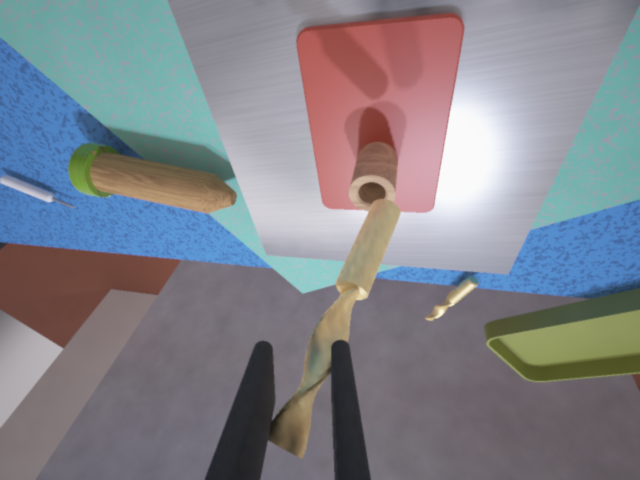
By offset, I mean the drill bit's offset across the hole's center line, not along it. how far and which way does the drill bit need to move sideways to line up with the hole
6.4 mm left

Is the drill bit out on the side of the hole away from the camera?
No

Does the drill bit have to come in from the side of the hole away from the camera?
No

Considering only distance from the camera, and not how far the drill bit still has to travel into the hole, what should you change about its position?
Move it farther from the camera

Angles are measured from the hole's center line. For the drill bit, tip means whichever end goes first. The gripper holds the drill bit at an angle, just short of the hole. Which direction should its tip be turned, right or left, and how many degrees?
Left, 13 degrees

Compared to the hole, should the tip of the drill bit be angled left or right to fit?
Left.

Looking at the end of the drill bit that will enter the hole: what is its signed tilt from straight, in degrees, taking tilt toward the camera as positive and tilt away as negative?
11°

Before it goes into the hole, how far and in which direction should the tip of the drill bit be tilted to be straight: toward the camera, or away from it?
11° away from the camera

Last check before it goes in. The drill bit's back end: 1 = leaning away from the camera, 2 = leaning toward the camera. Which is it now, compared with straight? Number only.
1
